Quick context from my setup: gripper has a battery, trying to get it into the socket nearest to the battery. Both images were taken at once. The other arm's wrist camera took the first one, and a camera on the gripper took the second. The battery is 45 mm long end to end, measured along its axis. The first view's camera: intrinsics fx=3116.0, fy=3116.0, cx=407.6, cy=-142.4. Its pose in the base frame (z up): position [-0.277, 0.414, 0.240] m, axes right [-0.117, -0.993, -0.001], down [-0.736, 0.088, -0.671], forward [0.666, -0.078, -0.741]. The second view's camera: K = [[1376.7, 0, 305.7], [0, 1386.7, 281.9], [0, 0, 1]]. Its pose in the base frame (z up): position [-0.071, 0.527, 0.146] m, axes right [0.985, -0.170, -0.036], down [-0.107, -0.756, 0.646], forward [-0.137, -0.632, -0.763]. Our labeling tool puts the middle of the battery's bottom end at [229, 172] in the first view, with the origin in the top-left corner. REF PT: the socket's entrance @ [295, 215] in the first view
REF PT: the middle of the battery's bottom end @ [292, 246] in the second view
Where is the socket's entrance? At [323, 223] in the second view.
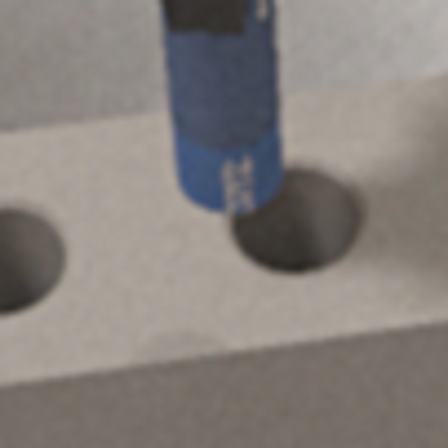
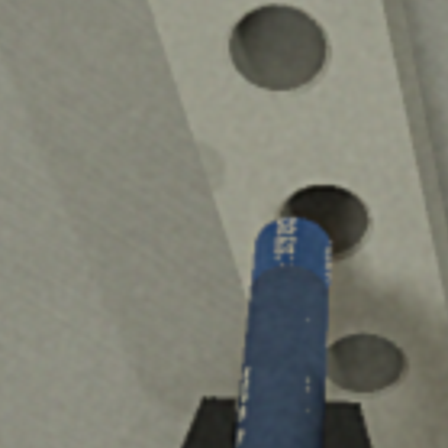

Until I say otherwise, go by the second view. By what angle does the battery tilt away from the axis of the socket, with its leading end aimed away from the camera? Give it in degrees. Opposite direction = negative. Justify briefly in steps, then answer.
If it were straight, the battery would be seen about 39° from end-on
It's seen about 39° from end-on
Its back end leans 39 - 39 = 0°
Answer: 0

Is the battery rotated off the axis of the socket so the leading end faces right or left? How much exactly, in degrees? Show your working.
Leading end at [292, 246]
30 mm back along its center line: [282, 402]
If it were straight, that would be at [282, 402]
The difference has a component of 0.0 px left
At about 8.25 px/mm, that's 0.0 / 8.25 = 0.0 mm
Its back end leans asin(0.0 / 30) = 0° that way
Answer: 0 deg

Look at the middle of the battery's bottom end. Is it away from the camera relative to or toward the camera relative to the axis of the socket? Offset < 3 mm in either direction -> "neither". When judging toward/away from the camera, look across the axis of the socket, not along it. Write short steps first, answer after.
The second view: leading end at [292, 246], socket at [323, 223]
The first view: leading end at [229, 172], socket at [295, 215]
Let g be the gap along the axis, d the offset away from the second view's camera, and s the offset to the right in the second view
s ≈ -4.2 mm
In the second view it looks 3.2 mm out along the axis: 0.61 g + 0.79 d + 0.01 s = 3.2
In the first view it looks -6.0 mm across the axis (right is positive): 0.99 d + 0.16 s = -6.0
Solving: g = 12.3 mm, d = -5.4 mm
Answer: toward

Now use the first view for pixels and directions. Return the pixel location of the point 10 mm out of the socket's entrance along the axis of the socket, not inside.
[292, 155]

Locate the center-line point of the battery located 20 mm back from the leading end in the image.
[220, 41]

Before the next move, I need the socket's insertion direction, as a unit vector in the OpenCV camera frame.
[0.00, 0.67, 0.74]

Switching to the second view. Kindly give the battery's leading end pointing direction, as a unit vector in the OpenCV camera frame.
[0.04, -0.65, 0.76]

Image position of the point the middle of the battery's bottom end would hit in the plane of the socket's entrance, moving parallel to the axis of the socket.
[296, 192]

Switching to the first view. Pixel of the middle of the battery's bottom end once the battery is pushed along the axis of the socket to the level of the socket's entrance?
[235, 246]

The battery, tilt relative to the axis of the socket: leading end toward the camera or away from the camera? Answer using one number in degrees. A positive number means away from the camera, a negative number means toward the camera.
0

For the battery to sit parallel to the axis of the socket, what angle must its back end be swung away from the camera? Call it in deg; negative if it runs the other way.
0
